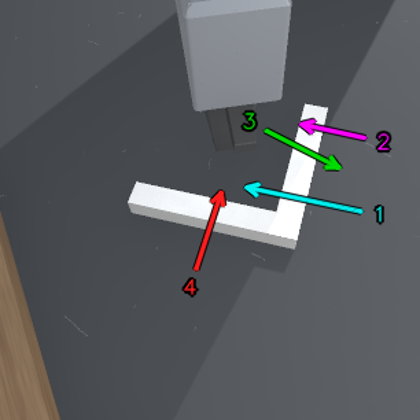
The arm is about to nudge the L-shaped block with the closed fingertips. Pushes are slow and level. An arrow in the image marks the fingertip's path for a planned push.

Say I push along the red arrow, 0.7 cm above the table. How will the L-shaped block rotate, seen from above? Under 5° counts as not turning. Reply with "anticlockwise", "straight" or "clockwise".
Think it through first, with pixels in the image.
The push goes from (196, 268) to (221, 192).
In the image, it goes mostly up.
The center of mass is at (255, 190).
The push's line passes left of the center of mass.
Pushing up, left of the center of mass, turns it clockwise.
Answer: clockwise
